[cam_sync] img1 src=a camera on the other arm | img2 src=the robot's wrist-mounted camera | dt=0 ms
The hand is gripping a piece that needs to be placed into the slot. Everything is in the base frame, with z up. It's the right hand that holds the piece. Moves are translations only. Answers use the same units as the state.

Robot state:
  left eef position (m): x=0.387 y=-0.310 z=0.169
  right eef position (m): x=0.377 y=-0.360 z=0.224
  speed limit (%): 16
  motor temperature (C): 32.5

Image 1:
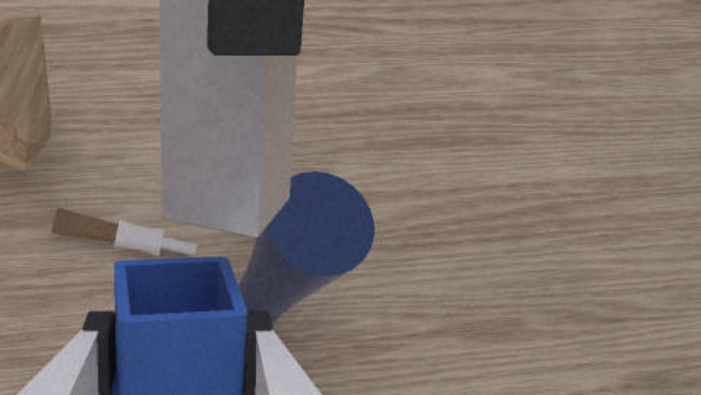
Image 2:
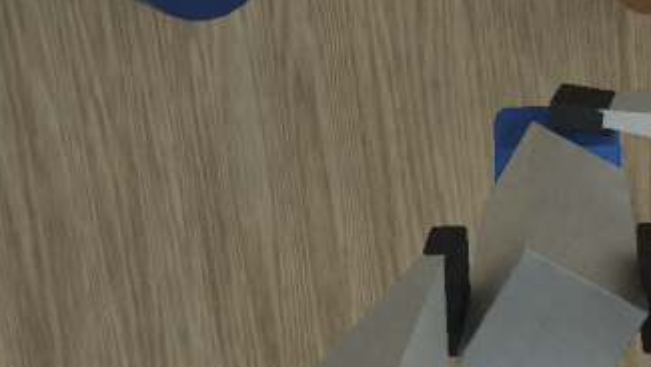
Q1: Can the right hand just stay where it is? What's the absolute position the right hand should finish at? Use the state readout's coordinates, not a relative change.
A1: x=0.377 y=-0.360 z=0.224

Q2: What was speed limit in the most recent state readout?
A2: 16%
